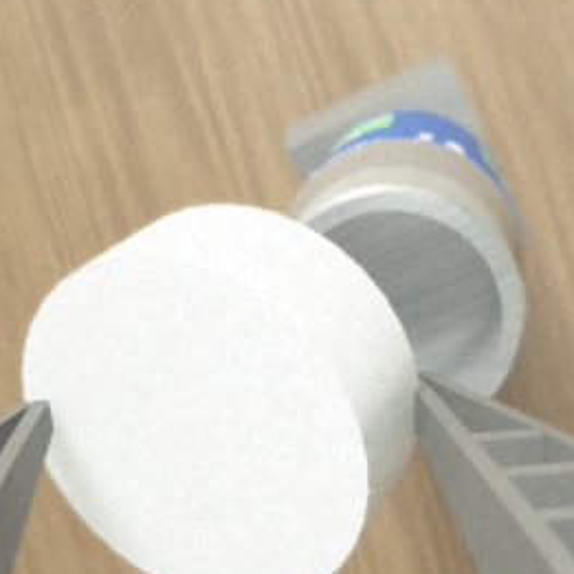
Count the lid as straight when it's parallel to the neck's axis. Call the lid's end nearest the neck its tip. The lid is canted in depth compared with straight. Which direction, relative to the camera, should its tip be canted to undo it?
Away from the camera
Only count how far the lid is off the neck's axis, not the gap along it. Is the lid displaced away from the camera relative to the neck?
Yes
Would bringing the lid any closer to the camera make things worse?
No
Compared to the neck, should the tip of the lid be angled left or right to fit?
Left.
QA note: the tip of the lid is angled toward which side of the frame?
Right
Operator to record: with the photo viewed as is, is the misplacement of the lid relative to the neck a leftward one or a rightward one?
Leftward
